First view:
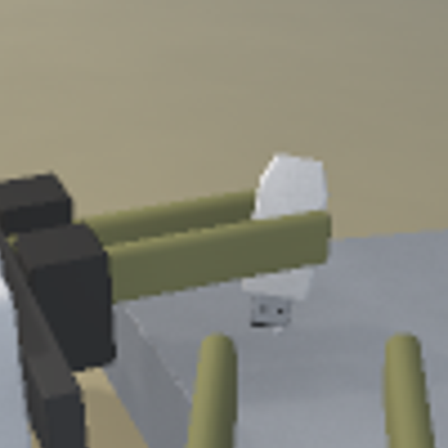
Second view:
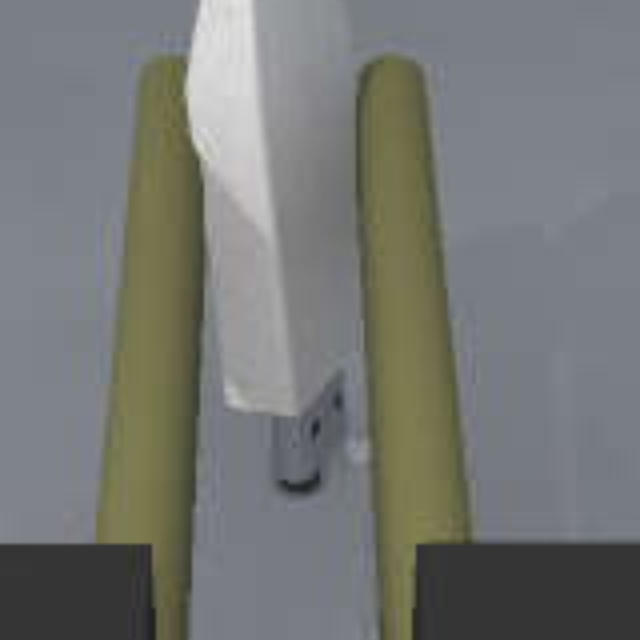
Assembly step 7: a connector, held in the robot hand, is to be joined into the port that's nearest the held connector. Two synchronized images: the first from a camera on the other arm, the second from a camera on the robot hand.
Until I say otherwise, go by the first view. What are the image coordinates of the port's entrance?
(269,322)
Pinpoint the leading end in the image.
(269,322)
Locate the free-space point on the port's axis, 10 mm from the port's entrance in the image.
(273,280)
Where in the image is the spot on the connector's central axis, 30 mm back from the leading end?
(293,189)
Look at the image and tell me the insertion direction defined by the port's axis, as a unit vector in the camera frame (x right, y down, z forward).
[-0.09, 0.87, 0.48]
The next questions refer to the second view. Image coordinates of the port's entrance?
(299,454)
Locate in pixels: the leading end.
(315,453)
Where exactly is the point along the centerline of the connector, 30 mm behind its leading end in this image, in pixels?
(269,56)
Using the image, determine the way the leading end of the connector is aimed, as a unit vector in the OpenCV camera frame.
[0.10, 0.92, 0.38]
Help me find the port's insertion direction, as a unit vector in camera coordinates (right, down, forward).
[0.04, 0.86, 0.50]
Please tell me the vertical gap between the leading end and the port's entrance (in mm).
0.6 mm
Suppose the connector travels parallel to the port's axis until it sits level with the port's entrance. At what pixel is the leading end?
(315,460)
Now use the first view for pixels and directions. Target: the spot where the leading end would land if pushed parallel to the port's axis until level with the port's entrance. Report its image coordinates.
(268,324)
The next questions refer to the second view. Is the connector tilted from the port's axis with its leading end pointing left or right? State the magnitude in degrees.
Right, 3.5 deg
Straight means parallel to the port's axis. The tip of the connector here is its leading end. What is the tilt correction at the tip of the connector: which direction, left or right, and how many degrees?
Left, 3.5°
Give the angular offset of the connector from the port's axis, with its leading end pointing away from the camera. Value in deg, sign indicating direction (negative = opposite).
-7.8
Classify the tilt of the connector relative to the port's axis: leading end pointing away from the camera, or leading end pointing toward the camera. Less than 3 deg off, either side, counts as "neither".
Toward
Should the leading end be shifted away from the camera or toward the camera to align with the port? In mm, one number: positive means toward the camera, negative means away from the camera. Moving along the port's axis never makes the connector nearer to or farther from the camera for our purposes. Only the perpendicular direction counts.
-0.7
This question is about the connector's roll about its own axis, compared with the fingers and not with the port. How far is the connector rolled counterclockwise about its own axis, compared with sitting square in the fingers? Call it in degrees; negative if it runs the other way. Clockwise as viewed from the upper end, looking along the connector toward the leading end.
-25.7
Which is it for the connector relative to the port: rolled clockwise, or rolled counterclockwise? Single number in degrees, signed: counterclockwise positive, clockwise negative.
-25.1
